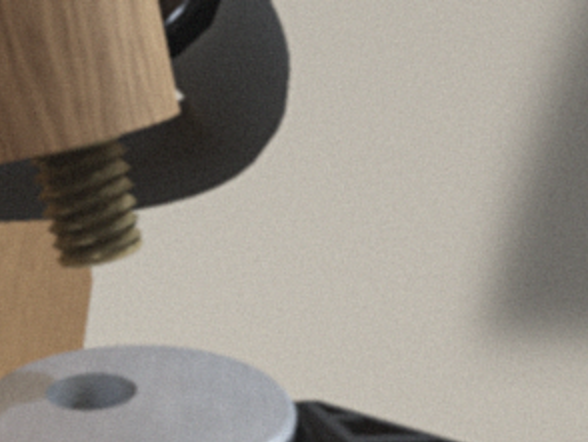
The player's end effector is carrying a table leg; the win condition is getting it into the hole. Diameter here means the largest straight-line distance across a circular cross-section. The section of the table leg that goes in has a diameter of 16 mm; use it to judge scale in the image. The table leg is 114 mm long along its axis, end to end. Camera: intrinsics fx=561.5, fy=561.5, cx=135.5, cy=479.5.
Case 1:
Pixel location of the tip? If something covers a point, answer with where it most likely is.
(100, 254)
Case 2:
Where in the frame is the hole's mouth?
(91, 390)
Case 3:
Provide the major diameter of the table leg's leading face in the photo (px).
82 px
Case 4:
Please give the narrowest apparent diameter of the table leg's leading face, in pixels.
20 px
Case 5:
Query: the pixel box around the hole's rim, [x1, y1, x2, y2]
[45, 373, 137, 410]
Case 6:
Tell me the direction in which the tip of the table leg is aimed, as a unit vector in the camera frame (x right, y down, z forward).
[0.21, 0.79, 0.58]
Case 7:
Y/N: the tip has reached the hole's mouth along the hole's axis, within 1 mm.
No
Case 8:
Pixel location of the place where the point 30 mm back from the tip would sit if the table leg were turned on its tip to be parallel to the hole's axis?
(89, 38)
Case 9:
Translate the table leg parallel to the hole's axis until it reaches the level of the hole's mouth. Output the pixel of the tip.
(106, 373)
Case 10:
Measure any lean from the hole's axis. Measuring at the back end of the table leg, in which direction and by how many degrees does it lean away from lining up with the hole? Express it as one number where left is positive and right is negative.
+10.9°
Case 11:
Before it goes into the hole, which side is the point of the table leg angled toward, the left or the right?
It's angled toward the right.
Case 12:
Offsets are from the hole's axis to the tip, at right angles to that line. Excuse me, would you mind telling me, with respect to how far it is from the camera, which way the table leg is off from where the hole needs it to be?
Too far from the camera
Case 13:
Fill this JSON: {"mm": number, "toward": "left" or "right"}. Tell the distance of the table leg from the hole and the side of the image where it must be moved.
{"mm": 3.1, "toward": "left"}
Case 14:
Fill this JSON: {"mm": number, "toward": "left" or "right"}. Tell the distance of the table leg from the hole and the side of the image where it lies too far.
{"mm": 3.1, "toward": "right"}
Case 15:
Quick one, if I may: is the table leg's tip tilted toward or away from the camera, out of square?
Away
